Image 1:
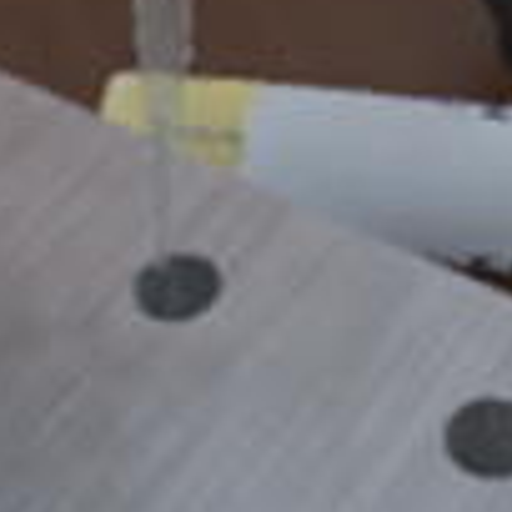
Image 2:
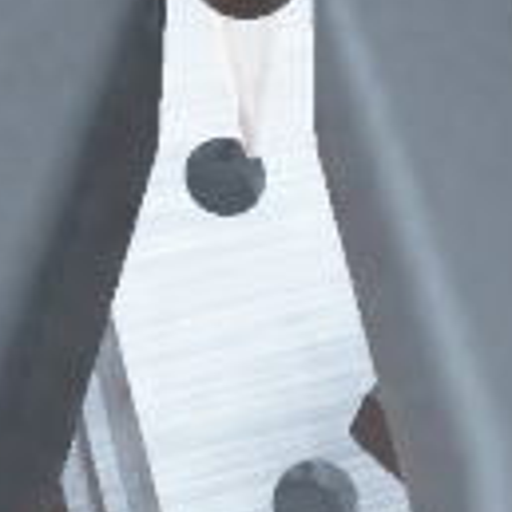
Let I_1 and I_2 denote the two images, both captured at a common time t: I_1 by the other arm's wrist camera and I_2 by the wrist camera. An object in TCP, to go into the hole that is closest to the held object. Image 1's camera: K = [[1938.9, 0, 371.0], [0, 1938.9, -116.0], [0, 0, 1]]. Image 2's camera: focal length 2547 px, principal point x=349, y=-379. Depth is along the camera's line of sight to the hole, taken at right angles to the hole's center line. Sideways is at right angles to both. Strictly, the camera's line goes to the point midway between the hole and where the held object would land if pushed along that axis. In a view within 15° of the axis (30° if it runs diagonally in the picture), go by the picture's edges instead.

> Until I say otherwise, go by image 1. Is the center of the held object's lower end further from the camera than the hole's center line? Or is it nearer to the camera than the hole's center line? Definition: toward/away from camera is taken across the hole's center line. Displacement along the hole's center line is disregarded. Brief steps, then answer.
Image 1: tip at x=162, y=266, hole at x=177, y=286
Image 2: tip at x=251, y=151, hole at x=225, y=176
Let g be the gap along the axis, d the offset away from image 1's camera, and s the offset to the right in image 1
s ≈ -1.0 mm
In image 1 it looks 1.7 mm out along the axis: 0.67 g + 0.75 d = 1.7
In image 2 it looks 2.9 mm out along the axis: 0.39 g - 0.91 d + 0.15 s = 2.9
Solving: g = 4.3 mm, d = -1.5 mm
=> nearer
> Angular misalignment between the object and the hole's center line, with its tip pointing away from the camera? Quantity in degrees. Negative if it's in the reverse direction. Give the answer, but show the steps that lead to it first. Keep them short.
Tip at x=162, y=266
20 mm back along its center line: x=163, y=51
If it were straight, that would be at x=136, y=81
The difference has a component of 29.1 px further from the camera
At about 9.06 px/mm, that's 29.1 / 9.06 = 3.2 mm
Its rear end leans asin(3.2 / 20) = 9° that way, so its tip points nearer to the camera
=> -9
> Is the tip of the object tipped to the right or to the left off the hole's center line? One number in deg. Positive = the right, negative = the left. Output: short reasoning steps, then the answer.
Tip at x=162, y=266
20 mm back along its center line: x=163, y=51
If it were straight, that would be at x=136, y=81
The difference has a component of 31.1 px to the right
At about 13.64 px/mm, that's 31.1 / 13.64 = 2.3 mm
Its rear end leans asin(2.3 / 20) = 7° that way, so its tip points to the left
=> -7
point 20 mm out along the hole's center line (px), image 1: x=153, y=107
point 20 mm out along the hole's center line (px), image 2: x=266, y=88
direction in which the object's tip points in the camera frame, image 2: [-0.02, 0.49, 0.87]
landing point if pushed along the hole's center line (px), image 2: x=243, y=169
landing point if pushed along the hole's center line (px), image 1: x=167, y=302
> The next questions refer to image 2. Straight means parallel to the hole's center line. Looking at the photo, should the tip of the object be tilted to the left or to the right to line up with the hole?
To the left.
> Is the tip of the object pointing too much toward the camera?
No
